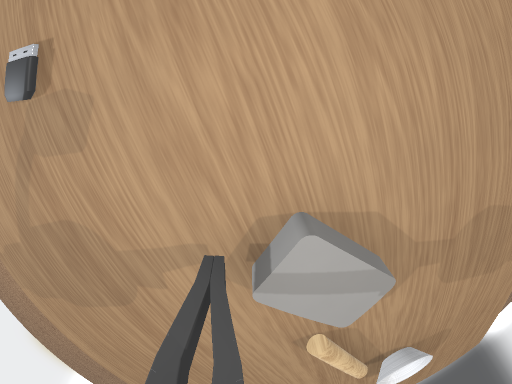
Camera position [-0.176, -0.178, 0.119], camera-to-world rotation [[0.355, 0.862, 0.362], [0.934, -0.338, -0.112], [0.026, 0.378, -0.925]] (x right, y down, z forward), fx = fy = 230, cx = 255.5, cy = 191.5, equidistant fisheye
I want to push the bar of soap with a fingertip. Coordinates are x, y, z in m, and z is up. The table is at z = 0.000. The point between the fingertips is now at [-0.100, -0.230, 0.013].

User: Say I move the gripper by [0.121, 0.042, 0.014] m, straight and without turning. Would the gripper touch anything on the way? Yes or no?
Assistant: Yes
